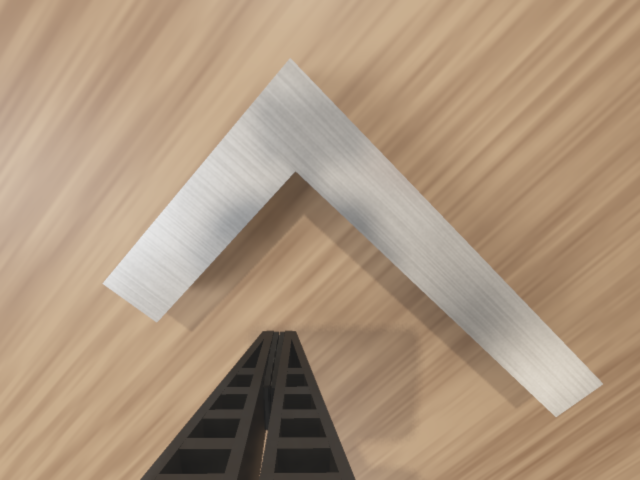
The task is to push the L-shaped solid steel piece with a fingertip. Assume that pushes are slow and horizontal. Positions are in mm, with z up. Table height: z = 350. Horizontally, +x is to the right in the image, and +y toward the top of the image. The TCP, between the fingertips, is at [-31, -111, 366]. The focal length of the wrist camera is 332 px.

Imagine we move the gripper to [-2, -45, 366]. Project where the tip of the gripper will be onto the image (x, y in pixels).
[382, 128]

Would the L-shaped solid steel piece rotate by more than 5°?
Yes.
